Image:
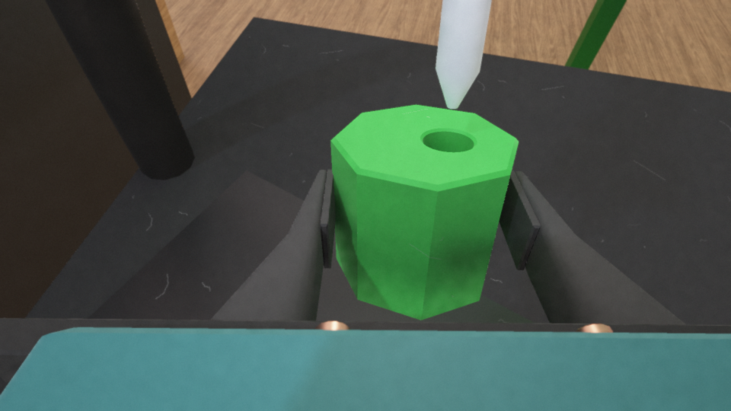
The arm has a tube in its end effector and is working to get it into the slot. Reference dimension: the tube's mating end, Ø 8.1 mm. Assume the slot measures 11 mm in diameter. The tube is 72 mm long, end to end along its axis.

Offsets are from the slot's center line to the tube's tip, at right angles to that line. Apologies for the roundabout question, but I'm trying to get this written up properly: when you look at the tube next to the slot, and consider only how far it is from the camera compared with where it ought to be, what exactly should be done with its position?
Move it farther from the camera
